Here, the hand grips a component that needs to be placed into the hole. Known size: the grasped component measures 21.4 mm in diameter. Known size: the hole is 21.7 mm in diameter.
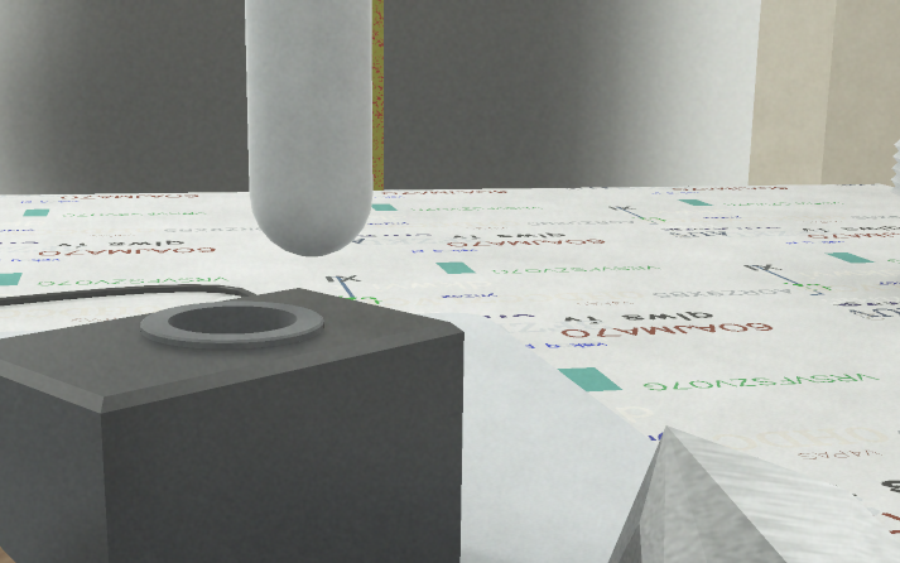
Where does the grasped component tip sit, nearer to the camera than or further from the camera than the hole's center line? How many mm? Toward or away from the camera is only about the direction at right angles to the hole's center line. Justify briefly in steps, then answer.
Tip at (312, 255), hole at (233, 319)
Gap along the axis ≈ 9.0 mm
Pushed straight in, it lands at (312, 305)
Its miss has a component of 12.8 px further from the camera
Scale that way ≈ 1.23 px/mm
Offset = 12.8 / 1.23 = 10.4 mm
=> 10.4 mm further
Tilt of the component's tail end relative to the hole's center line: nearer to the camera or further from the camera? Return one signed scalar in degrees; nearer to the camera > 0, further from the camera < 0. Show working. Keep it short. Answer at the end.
If it were straight, the component would be seen about 80° from end-on
It's seen about 84° from end-on
Its tail end leans 84 - 80 = 4° further from the camera, so its tip points nearer to the camera
=> -4
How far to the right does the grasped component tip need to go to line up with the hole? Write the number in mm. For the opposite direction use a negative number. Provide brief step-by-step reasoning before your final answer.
Tip at (312, 255), hole at (233, 319)
Gap along the axis ≈ 9.0 mm
Pushed straight in, it lands at (312, 305)
Its miss has a component of 80.1 px to the right
Scale that way ≈ 5.81 px/mm
Offset = 80.1 / 5.81 = 13.8 mm
=> -13.8
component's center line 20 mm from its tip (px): (310, 140)
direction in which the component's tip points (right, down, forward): [-0.01, 0.98, 0.19]
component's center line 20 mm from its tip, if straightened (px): (310, 140)
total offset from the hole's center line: 17.2 mm
